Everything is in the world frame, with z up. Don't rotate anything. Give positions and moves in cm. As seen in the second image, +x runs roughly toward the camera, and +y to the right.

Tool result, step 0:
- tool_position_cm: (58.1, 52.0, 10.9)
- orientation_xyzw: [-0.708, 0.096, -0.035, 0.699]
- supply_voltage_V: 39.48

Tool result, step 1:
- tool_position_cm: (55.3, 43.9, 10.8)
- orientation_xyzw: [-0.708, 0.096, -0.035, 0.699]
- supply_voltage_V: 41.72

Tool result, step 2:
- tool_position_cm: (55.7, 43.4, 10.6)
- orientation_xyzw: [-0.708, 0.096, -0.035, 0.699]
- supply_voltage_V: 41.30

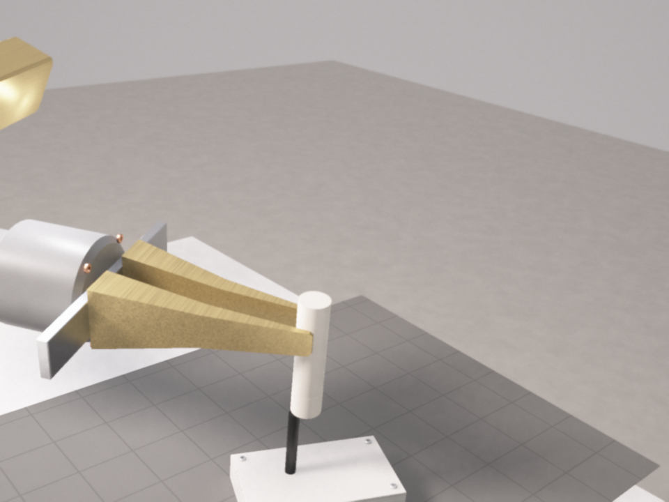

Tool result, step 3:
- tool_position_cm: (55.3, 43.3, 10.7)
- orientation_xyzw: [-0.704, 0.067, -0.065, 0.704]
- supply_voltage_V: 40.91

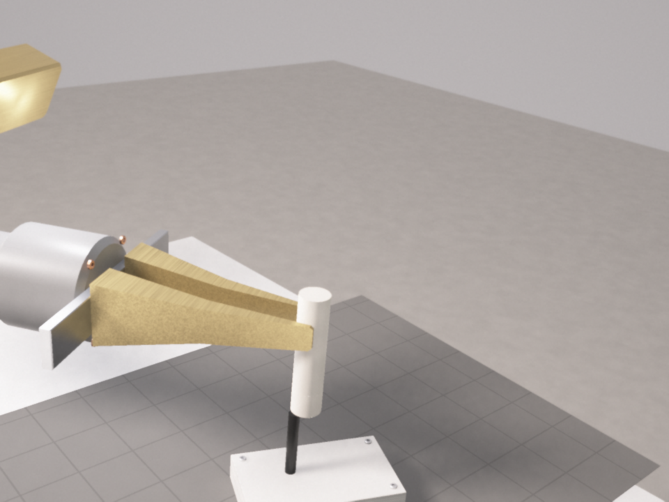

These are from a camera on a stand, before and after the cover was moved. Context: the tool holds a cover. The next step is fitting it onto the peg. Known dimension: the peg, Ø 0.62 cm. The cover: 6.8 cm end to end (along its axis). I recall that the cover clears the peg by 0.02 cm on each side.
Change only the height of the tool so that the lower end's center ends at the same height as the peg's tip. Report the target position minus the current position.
(0.0, 0.0, -0.4)
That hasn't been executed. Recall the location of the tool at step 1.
(55.3, 43.9, 10.8)
